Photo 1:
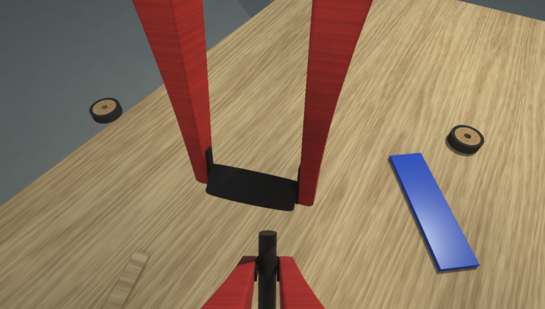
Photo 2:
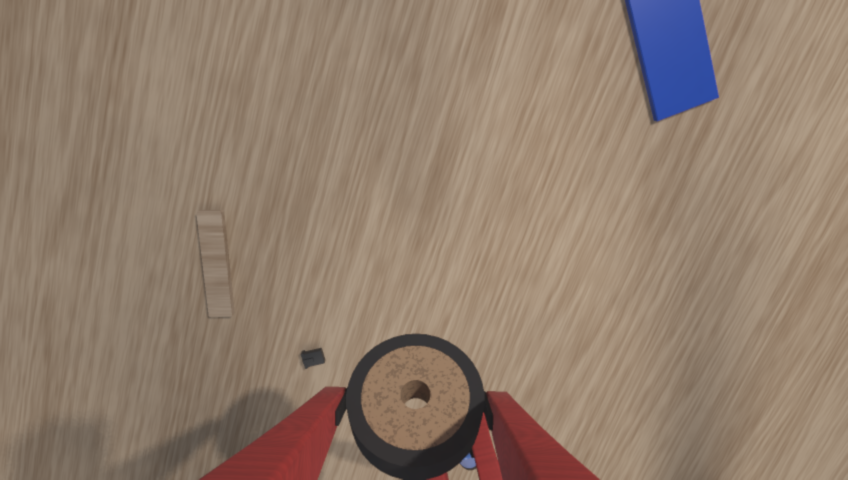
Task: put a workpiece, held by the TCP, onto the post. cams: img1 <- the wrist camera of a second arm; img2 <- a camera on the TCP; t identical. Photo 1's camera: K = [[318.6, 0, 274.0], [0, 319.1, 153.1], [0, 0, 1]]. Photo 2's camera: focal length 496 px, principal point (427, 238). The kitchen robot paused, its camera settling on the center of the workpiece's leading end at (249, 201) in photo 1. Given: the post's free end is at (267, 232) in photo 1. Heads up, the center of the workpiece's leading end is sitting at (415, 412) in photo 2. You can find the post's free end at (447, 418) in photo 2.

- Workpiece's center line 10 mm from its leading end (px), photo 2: (415, 398)
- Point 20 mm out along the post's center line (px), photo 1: (268, 187)
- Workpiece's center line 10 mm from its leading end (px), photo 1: (254, 179)

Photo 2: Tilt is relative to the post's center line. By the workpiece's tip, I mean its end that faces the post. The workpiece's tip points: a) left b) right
a

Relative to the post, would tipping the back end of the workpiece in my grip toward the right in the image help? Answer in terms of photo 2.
No

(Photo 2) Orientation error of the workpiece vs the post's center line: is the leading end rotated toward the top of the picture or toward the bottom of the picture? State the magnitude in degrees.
Down, 10 degrees
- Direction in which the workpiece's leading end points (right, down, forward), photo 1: [-0.21, 0.97, -0.10]

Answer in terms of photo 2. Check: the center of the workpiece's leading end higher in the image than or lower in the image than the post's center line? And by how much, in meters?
Lower, 0.0006 m
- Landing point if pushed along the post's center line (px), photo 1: (249, 231)
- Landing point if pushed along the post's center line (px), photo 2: (422, 420)

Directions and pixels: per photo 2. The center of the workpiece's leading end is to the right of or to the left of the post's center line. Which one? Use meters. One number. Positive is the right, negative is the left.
-0.0082

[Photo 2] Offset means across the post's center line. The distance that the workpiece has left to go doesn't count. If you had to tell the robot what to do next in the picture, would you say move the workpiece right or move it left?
I'd say move it right.
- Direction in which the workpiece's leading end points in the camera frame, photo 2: [-0.02, 0.66, 0.75]

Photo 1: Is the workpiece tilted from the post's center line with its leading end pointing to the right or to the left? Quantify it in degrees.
Left, 12 degrees

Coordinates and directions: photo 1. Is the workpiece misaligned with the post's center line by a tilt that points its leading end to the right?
No
